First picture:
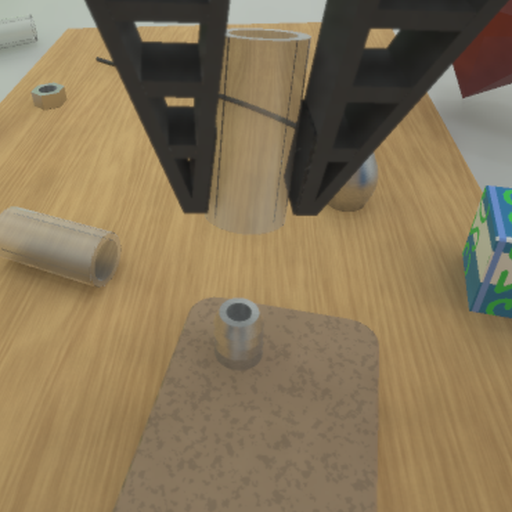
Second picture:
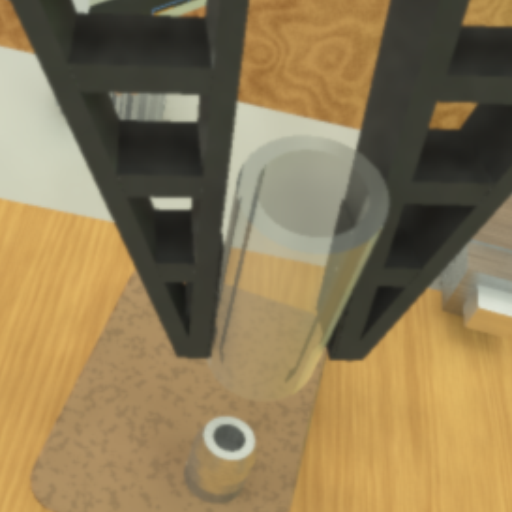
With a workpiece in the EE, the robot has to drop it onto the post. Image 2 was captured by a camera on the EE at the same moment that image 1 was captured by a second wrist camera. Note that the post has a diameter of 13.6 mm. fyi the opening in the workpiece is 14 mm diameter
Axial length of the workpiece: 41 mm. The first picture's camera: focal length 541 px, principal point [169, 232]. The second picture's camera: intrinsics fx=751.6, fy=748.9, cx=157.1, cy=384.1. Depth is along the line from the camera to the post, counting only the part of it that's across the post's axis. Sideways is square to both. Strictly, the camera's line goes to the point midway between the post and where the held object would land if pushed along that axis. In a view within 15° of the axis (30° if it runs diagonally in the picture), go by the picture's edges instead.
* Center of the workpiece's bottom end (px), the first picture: [244, 216]
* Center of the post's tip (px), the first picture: [239, 312]
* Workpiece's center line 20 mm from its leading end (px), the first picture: [253, 133]
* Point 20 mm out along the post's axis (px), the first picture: [239, 254]
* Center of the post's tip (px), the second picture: [229, 437]
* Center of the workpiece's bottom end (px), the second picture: [260, 352]
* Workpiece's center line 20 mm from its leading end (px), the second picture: [281, 286]
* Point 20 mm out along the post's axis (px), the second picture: [252, 378]
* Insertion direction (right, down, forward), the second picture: [-0.14, 0.60, 0.79]
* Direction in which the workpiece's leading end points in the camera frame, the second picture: [-0.04, 0.45, 0.89]
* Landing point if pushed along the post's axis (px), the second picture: [224, 445]
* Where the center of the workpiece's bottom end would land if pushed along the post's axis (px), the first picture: [242, 306]

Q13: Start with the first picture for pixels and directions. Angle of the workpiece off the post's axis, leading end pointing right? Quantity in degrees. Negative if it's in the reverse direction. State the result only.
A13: -4.2

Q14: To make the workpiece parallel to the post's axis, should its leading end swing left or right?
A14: Right

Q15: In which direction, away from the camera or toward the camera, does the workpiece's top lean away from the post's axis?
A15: Away

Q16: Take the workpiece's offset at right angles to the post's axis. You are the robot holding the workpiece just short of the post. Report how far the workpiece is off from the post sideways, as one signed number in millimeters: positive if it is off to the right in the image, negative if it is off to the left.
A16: +0.9 mm

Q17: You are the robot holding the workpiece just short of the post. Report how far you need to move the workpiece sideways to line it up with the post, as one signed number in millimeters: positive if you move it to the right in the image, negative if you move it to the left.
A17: -0.9 mm

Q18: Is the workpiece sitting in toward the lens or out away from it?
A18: out

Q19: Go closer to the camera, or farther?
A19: Closer.
